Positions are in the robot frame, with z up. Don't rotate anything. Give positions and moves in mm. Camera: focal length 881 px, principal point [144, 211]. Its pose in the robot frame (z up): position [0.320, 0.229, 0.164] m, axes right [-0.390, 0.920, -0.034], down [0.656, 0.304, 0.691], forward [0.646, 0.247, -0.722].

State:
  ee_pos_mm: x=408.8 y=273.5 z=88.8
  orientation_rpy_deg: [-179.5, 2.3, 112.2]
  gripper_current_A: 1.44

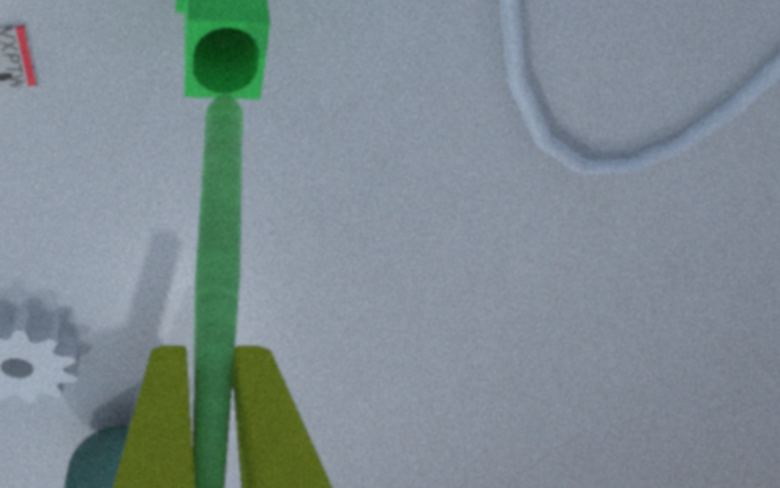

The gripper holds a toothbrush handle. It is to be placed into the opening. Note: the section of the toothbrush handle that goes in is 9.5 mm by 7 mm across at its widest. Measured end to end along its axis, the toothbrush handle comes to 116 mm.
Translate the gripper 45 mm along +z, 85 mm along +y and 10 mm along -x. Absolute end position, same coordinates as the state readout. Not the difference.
x=398.8 y=358.5 z=133.8
